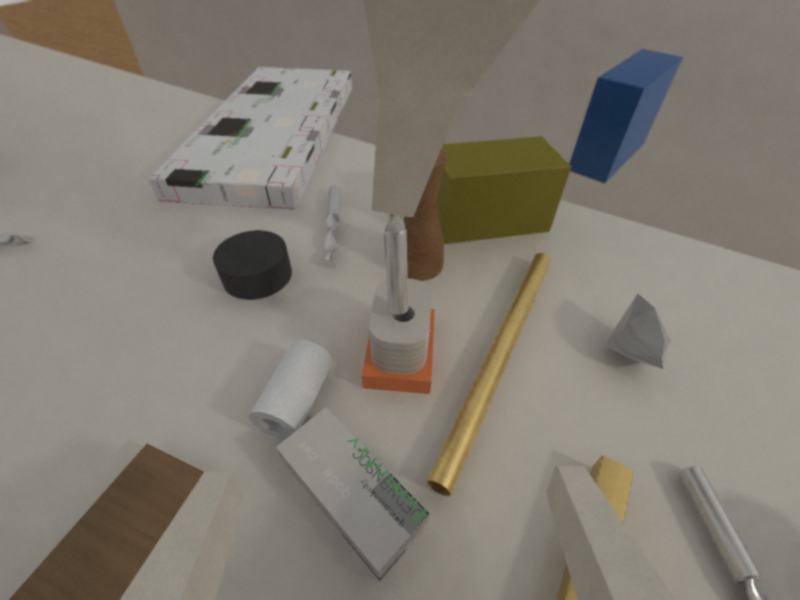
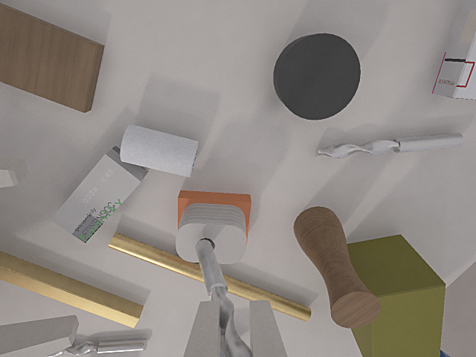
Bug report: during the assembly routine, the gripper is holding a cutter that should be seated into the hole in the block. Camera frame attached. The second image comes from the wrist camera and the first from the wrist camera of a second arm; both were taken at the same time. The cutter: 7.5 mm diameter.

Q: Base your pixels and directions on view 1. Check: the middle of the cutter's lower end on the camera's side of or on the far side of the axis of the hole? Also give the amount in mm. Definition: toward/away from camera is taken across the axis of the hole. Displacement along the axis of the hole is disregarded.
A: 1.1 mm to the camera's side
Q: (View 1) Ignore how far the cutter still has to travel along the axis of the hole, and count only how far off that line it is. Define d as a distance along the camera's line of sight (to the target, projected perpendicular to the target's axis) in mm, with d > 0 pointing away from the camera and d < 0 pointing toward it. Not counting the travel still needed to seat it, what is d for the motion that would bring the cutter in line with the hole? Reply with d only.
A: 1.1
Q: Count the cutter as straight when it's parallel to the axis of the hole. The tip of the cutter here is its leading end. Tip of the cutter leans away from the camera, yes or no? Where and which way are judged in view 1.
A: No
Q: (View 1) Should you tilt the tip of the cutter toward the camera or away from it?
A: away
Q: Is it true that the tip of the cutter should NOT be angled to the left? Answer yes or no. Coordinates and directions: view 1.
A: no
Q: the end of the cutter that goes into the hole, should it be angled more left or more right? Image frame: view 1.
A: left
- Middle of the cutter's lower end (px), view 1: (398,310)
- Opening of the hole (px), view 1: (403,313)
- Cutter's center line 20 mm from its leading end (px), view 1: (396,260)
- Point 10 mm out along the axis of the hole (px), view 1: (403,294)
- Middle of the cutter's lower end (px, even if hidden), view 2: (202,245)
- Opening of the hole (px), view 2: (205,245)
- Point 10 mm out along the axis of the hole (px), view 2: (204,259)
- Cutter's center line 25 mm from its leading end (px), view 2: (214,281)
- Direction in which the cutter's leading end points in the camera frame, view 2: [-0.28, -0.34, 0.90]
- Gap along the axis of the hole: 2.6 mm
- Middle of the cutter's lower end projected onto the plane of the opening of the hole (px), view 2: (203,242)
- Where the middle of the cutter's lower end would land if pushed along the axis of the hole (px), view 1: (398,315)
